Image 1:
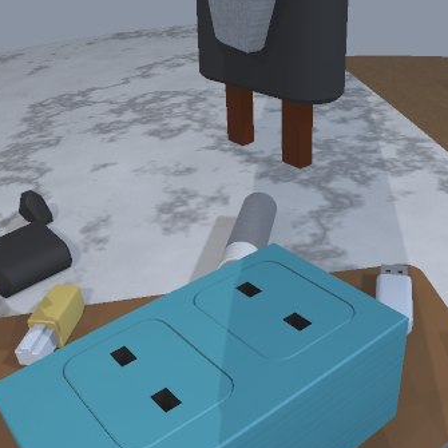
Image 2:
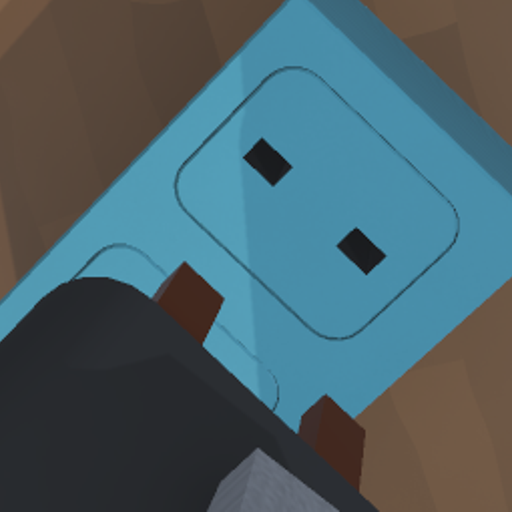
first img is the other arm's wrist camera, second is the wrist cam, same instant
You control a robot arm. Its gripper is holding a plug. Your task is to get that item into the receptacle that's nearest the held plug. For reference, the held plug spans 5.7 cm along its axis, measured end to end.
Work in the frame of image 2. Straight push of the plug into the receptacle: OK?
Yes. It's lined up and straight, so push it straight in.
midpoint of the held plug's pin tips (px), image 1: [267, 152]
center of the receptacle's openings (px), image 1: [272, 304]
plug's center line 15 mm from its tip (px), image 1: [266, 95]
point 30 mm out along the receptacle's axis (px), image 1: [267, 214]
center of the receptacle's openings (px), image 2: [314, 206]
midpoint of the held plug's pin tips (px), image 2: [264, 355]
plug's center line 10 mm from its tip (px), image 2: [246, 407]
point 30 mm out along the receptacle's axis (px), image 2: [286, 287]
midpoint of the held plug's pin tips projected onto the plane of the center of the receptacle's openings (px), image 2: [316, 204]
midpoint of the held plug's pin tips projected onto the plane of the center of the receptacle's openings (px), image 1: [273, 304]

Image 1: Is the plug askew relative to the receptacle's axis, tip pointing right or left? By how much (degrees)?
0°
